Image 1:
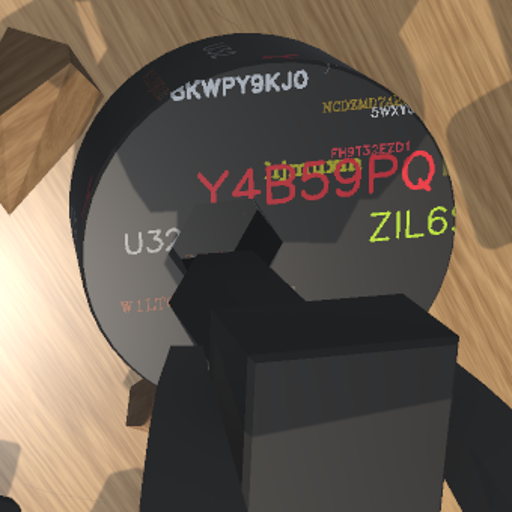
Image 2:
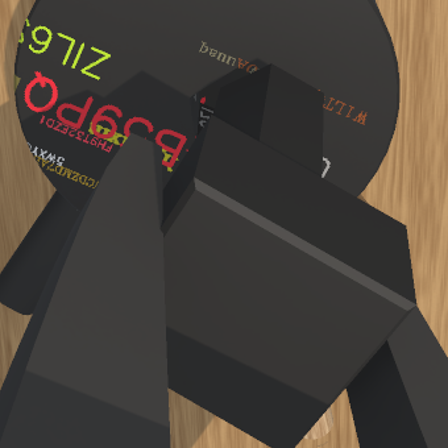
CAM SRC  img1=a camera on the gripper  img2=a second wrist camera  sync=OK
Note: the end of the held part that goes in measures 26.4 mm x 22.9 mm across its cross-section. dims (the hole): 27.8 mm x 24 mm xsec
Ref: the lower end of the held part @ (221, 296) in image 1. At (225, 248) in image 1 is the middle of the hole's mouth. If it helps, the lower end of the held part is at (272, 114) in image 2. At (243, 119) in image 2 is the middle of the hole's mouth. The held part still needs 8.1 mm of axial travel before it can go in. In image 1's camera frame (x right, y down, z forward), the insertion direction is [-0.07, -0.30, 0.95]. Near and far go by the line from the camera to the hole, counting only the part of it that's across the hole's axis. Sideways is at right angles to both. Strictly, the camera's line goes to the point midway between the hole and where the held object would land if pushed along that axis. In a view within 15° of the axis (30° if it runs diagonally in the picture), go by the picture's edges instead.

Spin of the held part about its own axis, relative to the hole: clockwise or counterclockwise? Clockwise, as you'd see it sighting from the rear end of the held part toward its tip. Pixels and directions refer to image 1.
Clockwise

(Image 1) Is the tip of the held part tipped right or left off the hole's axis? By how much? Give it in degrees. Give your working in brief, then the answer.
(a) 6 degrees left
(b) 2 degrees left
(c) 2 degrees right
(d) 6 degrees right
Tip at (221, 296)
50 mm back along its center line: (312, 403)
If it were straight, that would be at (284, 418)
The difference has a component of 30.7 px right
At about 5.5 px/mm, that's 30.7 / 5.5 = 5.6 mm
Its rear end leans asin(5.6 / 50) = 6° that way, so its tip points left
Answer: a

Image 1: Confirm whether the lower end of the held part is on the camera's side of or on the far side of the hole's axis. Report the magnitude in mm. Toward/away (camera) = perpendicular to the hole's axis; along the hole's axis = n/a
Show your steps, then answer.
Image 1: tip at (221, 296), hole at (225, 248)
Image 2: tip at (272, 114), hole at (243, 119)
Let g be the gap along the axis, d the offset away from image 1's camera, and s the offset to the right in image 1
s ≈ -6.4 mm
In image 1 it looks 9.1 mm out along the axis: 0.45 g + 0.89 d + 0.03 s = 9.1
In image 2 it looks -1.3 mm out along the axis: 0.5 g - 0.86 d - 0.01 s = -1.3
Solving: g = 8.1 mm, d = 6.3 mm
Answer: Far side, 6.3 mm
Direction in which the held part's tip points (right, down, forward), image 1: [-0.17, -0.25, 0.95]
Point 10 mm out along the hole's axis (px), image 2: (243, 142)
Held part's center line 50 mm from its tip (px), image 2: (251, 261)
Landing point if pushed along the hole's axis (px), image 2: (270, 96)
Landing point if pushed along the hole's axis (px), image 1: (213, 281)
